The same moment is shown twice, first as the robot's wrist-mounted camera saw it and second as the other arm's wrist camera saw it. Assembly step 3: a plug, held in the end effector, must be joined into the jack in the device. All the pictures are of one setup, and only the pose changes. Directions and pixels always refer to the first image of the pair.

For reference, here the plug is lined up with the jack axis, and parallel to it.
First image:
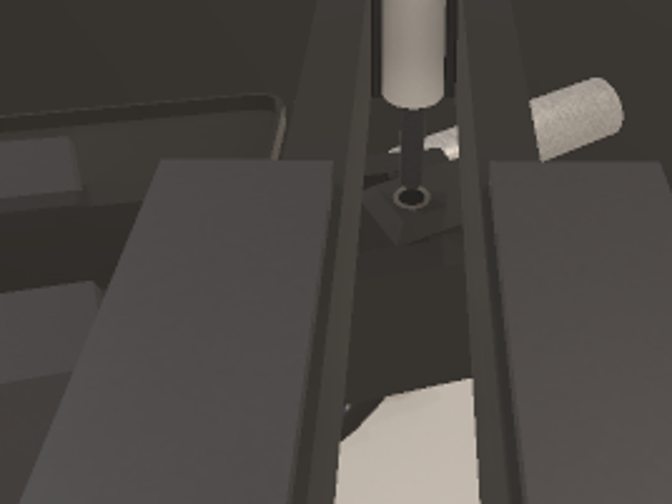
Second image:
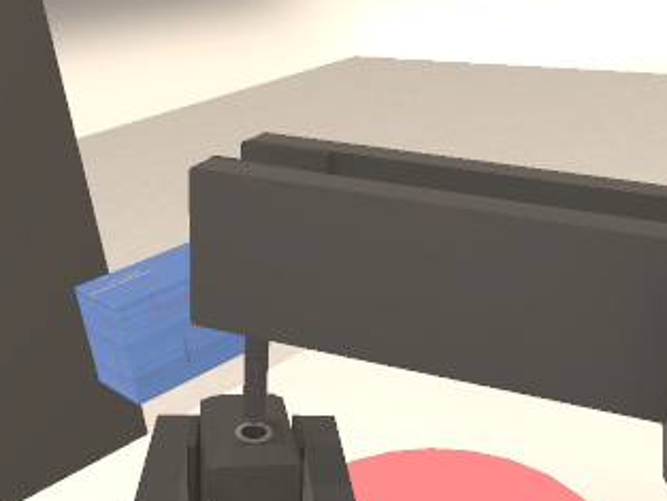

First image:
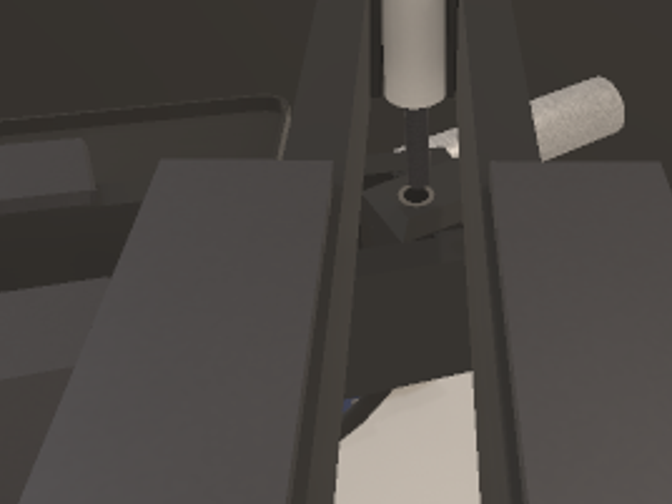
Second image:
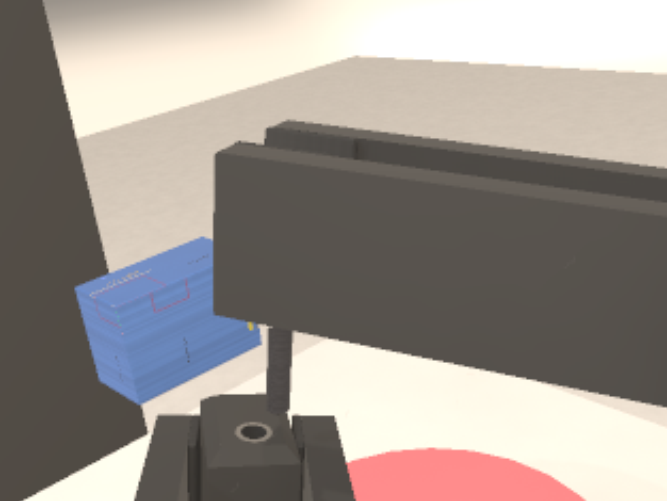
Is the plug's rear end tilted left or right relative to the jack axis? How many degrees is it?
Left, 2 deg

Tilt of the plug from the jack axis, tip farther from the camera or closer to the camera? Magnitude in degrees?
0 deg

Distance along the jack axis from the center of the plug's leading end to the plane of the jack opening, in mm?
5.1 mm

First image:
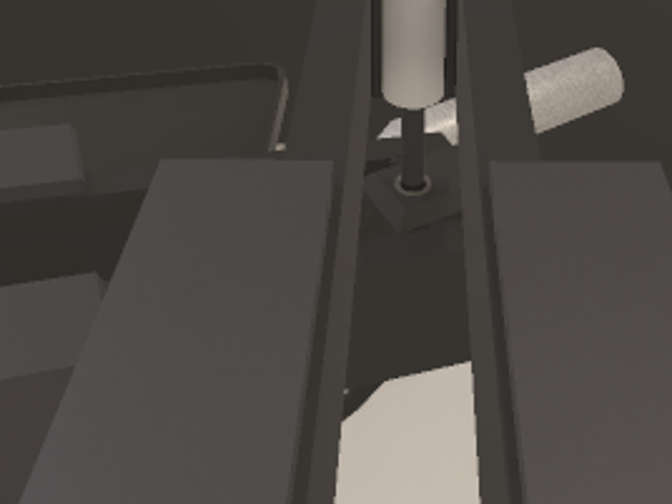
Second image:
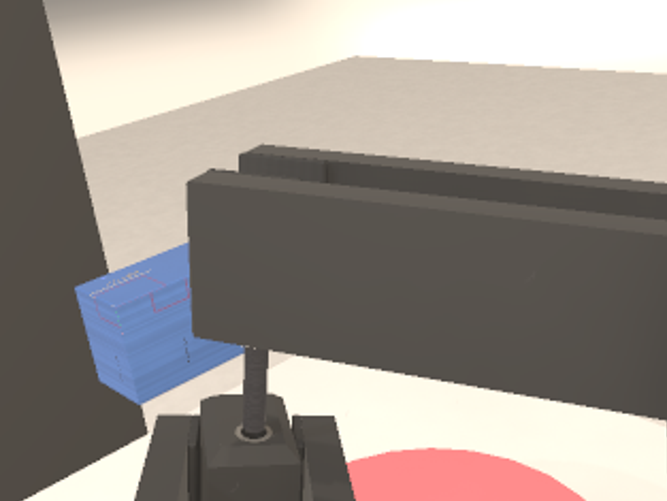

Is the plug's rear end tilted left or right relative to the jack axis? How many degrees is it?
0 deg

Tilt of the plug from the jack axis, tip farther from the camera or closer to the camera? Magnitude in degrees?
0 deg

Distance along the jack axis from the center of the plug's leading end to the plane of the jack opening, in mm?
0.6 mm

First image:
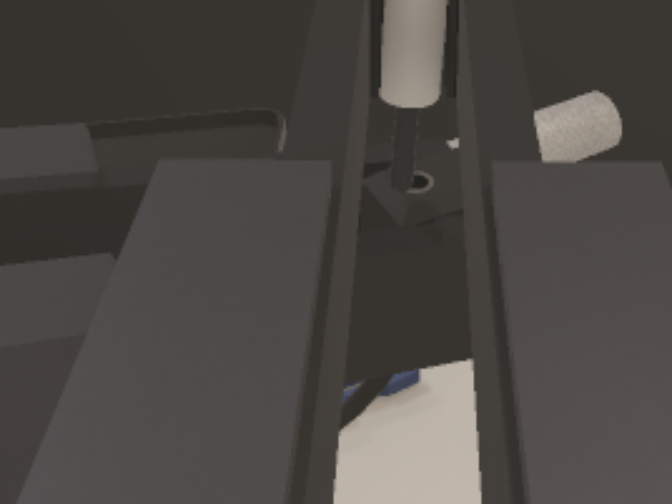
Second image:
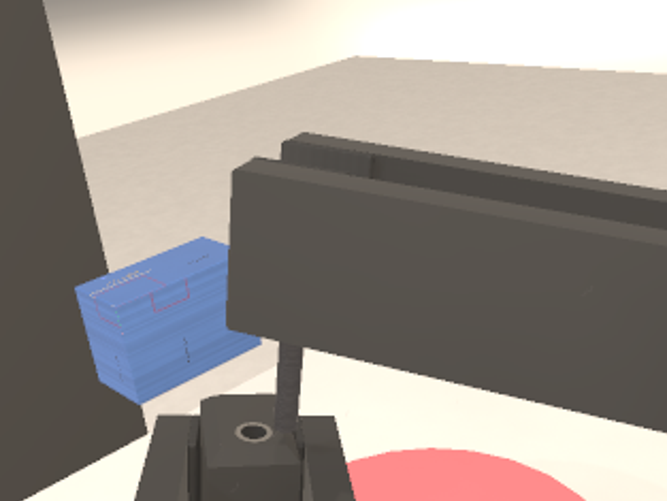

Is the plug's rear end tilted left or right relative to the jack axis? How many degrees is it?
Right, 4 deg

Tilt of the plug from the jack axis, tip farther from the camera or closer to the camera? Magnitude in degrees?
0 deg

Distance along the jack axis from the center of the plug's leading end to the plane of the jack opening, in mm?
3.6 mm
